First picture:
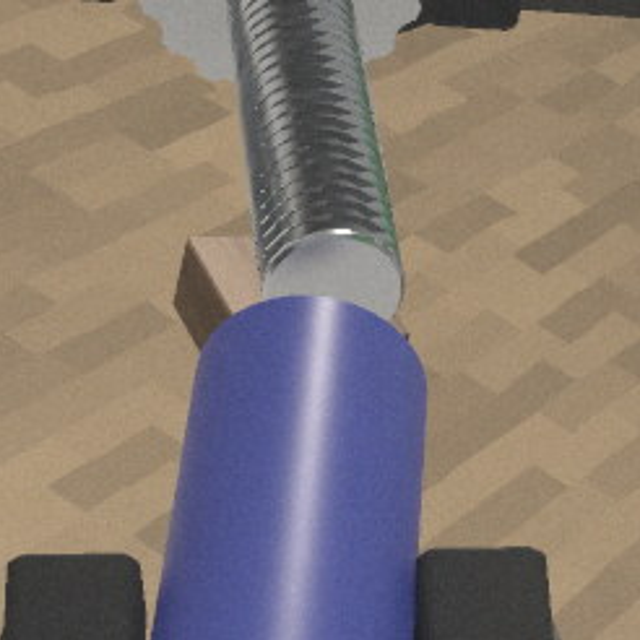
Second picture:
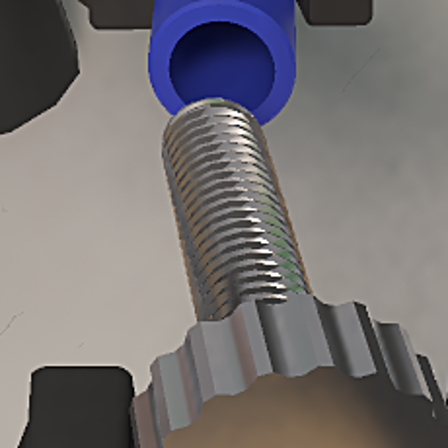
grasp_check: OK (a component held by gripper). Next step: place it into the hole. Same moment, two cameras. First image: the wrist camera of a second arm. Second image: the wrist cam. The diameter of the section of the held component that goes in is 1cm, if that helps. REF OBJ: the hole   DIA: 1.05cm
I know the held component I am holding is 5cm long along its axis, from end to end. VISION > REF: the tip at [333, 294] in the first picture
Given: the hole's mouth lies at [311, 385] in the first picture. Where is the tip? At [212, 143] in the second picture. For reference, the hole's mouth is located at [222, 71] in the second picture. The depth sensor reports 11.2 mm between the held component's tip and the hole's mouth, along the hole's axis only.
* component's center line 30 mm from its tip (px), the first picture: [296, 47]
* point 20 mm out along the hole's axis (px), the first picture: [332, 198]
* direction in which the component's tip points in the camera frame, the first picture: [0.11, 0.76, -0.64]
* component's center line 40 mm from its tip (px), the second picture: [280, 408]
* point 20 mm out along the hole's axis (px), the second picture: [216, 179]
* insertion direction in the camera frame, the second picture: [-0.04, -0.71, 0.71]
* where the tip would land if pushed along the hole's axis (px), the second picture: [215, 84]
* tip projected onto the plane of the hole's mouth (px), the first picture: [322, 403]

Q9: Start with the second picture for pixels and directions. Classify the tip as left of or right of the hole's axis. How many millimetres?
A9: left, 1 mm

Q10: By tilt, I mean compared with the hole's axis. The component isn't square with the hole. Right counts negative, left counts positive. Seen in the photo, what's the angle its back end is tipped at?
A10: -9°

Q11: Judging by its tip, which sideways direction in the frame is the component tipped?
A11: Left

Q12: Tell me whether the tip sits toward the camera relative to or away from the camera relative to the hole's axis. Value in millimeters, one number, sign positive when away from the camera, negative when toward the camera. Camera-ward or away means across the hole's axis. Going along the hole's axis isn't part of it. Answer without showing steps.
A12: 1

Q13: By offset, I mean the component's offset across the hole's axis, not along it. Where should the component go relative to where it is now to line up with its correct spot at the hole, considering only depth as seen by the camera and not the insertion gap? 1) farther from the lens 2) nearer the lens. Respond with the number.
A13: 2
